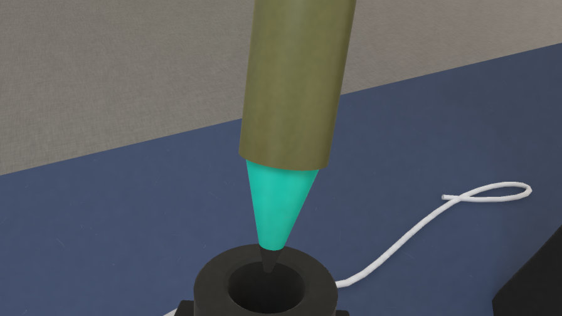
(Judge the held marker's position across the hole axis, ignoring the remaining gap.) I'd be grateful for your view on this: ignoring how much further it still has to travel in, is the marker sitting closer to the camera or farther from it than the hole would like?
closer

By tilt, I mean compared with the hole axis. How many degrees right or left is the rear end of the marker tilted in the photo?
3° right.

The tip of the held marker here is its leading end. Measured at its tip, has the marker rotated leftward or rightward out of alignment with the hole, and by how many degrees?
Leftward, 3°

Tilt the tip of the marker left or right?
Right

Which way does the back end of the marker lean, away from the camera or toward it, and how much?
Away from the camera, 4 degrees.

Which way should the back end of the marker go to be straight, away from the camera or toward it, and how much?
Toward the camera, 4 degrees.

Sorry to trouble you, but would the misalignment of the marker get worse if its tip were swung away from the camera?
No
